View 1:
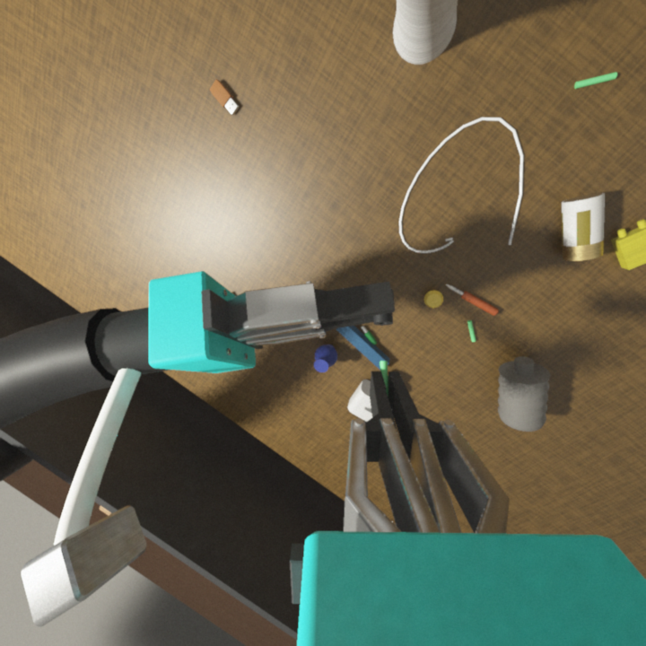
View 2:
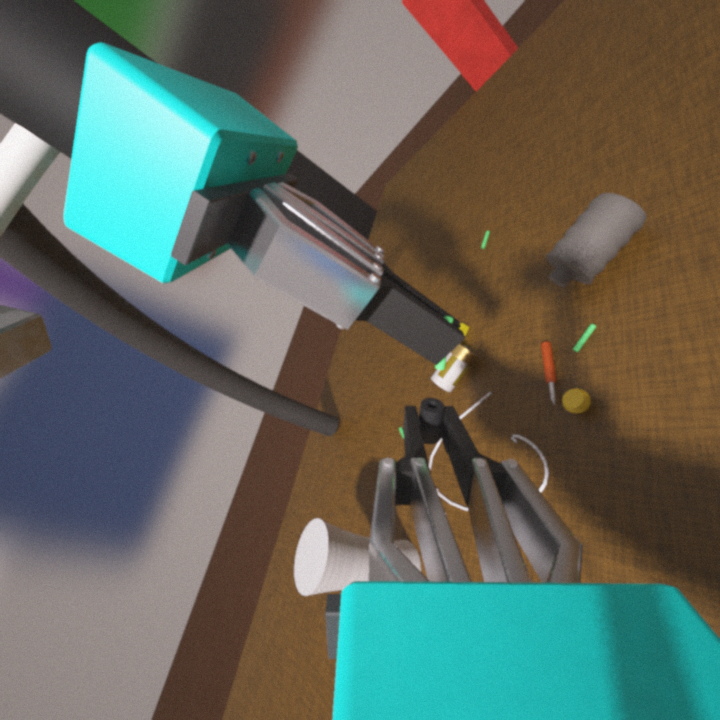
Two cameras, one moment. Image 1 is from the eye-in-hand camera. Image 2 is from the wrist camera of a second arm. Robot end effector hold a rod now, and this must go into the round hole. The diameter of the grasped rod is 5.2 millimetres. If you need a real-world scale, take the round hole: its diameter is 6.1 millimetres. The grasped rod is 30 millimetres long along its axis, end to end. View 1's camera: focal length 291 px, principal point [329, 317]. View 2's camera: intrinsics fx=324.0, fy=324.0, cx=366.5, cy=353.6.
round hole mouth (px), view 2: [432, 404]
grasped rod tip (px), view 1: [383, 361]
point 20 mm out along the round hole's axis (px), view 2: [436, 377]
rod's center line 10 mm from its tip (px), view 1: [384, 375]
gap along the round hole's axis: 27.7 mm
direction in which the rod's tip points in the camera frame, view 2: [-0.01, 0.85, 0.52]
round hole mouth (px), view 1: [383, 323]
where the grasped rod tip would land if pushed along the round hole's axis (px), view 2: [434, 405]
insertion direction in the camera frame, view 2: [-0.01, 0.86, 0.51]
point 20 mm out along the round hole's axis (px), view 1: [384, 350]
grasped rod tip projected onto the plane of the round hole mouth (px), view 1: [382, 323]
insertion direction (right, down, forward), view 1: [0.00, -0.97, 0.22]

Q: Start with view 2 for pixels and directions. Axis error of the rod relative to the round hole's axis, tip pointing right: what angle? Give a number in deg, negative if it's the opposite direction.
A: -0.3
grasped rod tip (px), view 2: [440, 367]
